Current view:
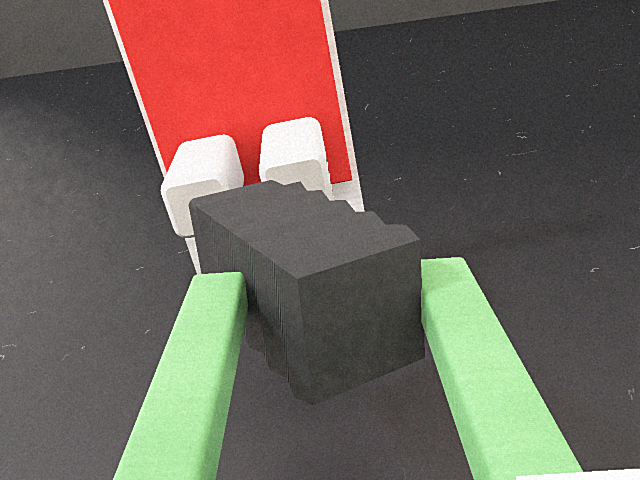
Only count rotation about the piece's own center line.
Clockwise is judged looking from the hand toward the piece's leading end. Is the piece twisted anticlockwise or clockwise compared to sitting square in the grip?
anticlockwise
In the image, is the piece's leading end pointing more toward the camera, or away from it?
away
